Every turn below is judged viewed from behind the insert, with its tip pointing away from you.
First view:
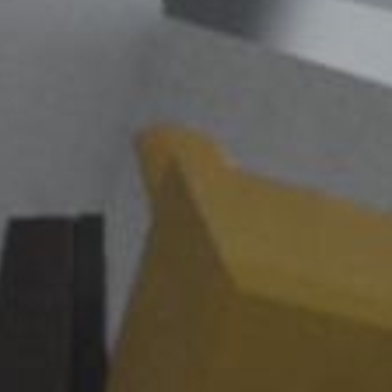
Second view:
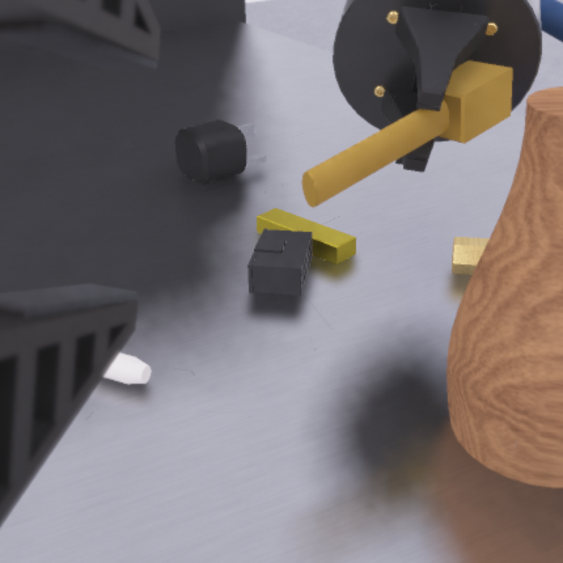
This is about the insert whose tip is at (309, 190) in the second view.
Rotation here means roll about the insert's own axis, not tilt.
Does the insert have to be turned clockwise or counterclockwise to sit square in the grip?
Counterclockwise

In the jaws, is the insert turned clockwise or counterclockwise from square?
Clockwise
